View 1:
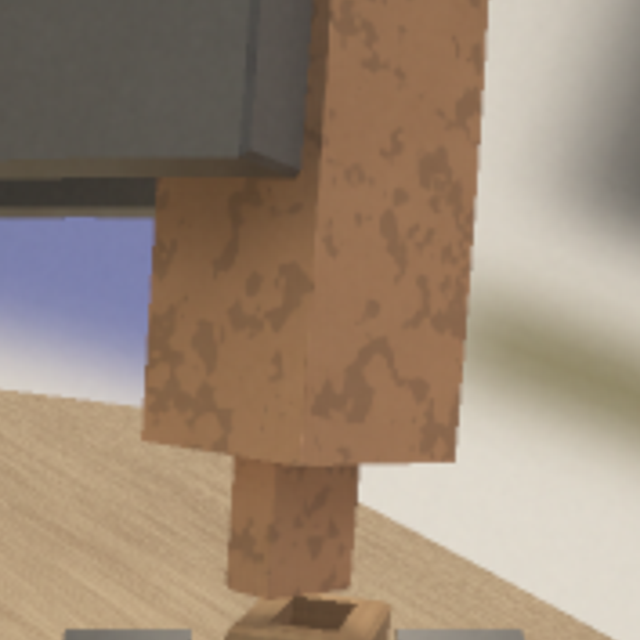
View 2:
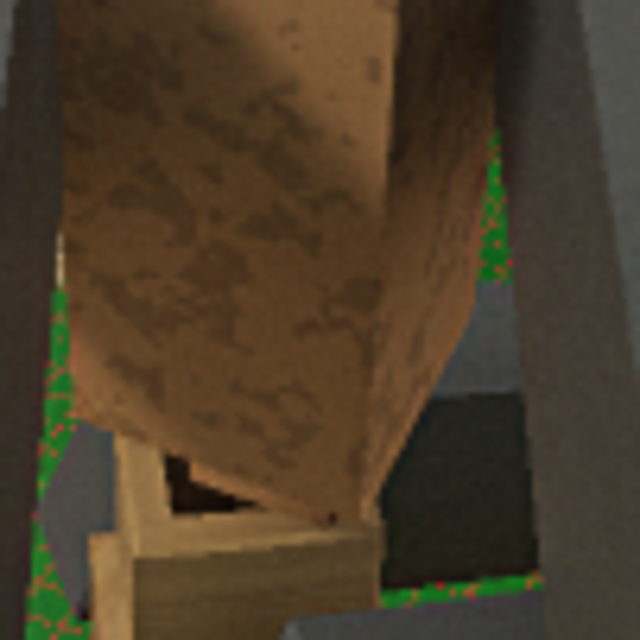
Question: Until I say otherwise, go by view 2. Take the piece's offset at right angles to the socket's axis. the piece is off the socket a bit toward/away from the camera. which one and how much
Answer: toward, 1.5 mm
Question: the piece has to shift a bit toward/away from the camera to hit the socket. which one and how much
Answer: away, 1.5 mm
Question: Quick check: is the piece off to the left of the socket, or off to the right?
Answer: It's off to the right.
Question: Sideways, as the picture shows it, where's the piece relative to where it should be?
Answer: Too far right
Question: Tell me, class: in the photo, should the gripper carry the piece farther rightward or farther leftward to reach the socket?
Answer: It should carry it farther leftward.
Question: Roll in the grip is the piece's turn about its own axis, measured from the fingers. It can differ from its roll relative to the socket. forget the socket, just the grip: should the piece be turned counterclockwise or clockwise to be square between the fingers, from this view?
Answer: counterclockwise
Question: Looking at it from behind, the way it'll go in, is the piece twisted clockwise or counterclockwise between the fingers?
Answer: clockwise
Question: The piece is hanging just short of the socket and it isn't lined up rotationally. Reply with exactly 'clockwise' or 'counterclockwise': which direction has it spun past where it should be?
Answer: clockwise
